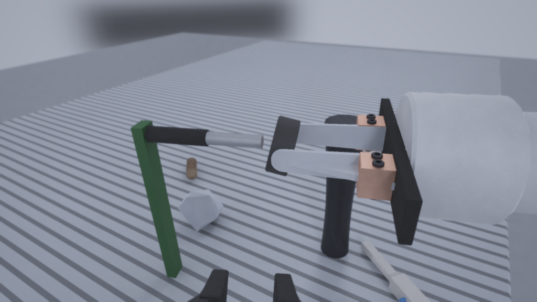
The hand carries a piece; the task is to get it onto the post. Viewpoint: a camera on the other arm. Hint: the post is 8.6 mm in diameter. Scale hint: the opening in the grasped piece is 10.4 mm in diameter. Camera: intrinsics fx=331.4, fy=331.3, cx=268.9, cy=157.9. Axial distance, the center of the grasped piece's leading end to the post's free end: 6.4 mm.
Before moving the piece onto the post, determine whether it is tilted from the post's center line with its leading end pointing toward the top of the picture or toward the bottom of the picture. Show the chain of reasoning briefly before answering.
Leading end at [271, 143]
10 mm back along its center line: [287, 147]
If it were straight, that would be at [287, 144]
The difference has a component of 3.0 px toward the bottom of the picture
At about 1.64 px/mm, that's 3.0 / 1.64 = 1.8 mm
Its back end leans asin(1.8 / 10) = 10° that way, so its leading end points toward the top of the picture
Answer: up
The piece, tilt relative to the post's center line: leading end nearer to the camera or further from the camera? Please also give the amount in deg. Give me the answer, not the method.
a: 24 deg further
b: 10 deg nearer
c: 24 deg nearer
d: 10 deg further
b
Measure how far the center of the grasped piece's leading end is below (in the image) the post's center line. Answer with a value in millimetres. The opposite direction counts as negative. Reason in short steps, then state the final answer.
Leading end at [271, 143], post at [262, 141]
Gap along the axis ≈ 6.4 mm
Pushed straight on, it lands at [261, 142]
Its miss has a component of 0.6 px toward the bottom of the picture
Scale that way ≈ 1.62 px/mm
Offset = 0.6 / 1.62 = 0.4 mm
Answer: 0.4
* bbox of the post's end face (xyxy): [260, 135, 263, 148]
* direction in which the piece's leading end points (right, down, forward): [-0.97, -0.25, 0.01]
